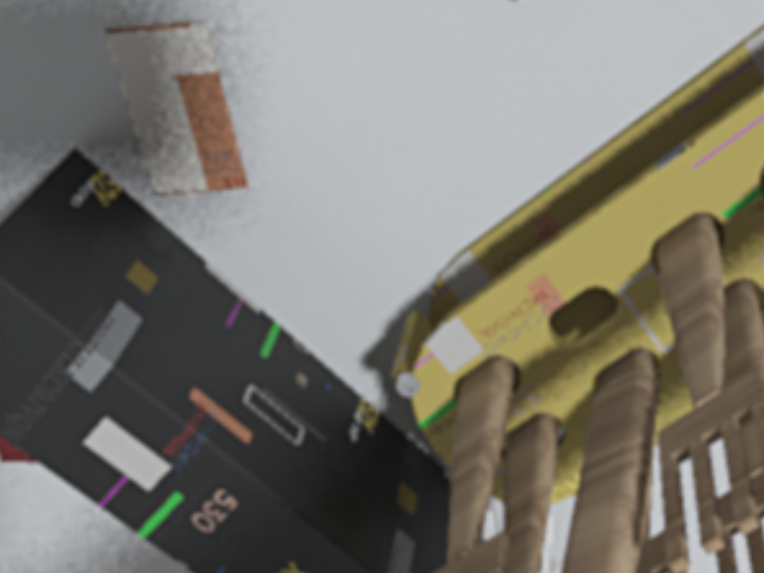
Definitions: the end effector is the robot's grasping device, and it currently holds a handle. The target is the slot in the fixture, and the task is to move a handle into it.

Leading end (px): [628, 383]
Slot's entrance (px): [583, 317]
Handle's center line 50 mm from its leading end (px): [600, 558]
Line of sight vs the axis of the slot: 23°
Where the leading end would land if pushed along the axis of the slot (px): [624, 292]
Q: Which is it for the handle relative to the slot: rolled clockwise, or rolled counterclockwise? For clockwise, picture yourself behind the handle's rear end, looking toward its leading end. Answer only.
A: Clockwise
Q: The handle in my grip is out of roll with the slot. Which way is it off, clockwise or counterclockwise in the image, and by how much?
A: Clockwise, by 4°.
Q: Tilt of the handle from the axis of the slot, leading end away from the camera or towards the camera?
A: Towards
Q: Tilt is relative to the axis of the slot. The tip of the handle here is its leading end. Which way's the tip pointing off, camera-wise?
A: Toward the camera.
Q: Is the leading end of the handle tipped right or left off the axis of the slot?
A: Right
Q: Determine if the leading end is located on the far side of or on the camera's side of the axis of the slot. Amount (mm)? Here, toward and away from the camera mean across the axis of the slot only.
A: Camera's side, 5.0 mm
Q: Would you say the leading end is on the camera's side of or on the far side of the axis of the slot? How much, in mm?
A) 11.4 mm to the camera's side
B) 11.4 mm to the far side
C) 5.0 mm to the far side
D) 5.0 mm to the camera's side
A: D
